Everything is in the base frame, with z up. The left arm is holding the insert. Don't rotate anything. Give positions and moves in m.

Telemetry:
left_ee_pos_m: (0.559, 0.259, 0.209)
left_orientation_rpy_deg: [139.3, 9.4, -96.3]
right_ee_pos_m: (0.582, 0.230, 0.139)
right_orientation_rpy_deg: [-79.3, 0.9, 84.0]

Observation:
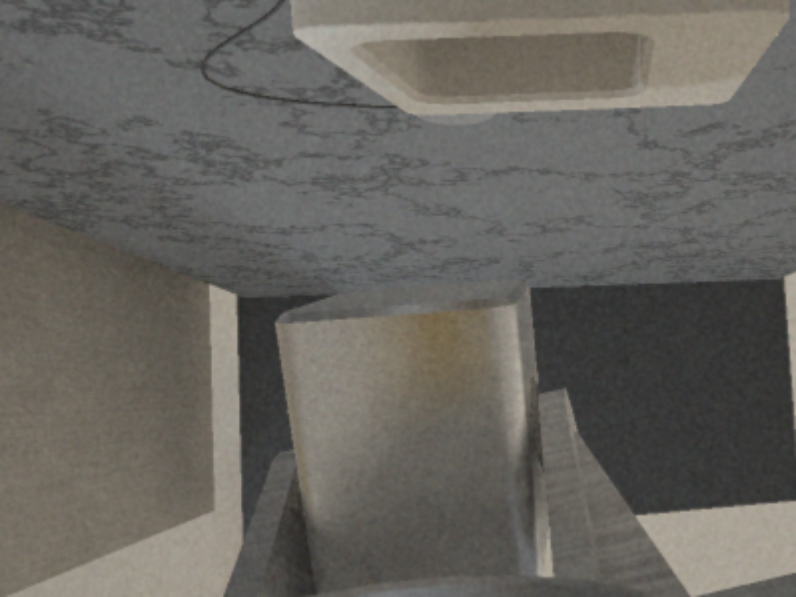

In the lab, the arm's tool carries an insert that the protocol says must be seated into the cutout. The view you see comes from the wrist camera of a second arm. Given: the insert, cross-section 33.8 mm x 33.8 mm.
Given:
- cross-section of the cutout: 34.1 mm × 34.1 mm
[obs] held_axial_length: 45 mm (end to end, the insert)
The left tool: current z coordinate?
0.209 m
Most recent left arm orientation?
[139.3, 9.4, -96.3]
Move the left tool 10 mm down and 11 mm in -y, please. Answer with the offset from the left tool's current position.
(0.000, -0.011, -0.010)
